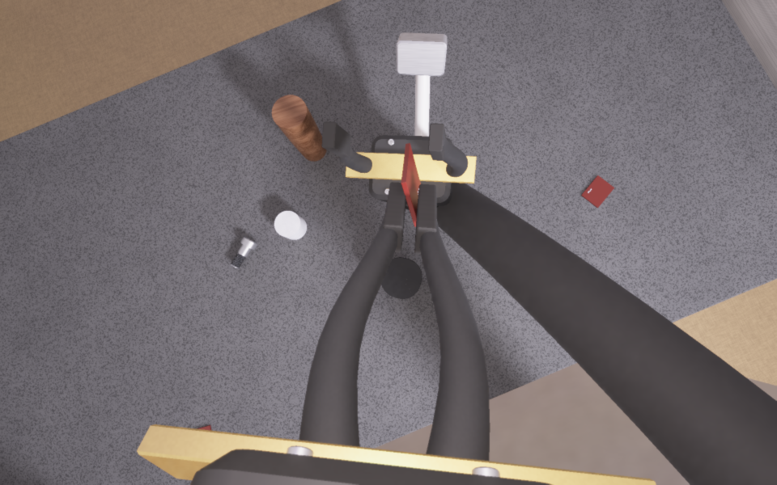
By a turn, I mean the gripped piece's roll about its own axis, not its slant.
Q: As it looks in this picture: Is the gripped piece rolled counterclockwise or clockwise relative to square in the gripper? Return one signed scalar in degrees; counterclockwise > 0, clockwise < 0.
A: +17
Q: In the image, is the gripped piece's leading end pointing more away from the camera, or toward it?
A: away
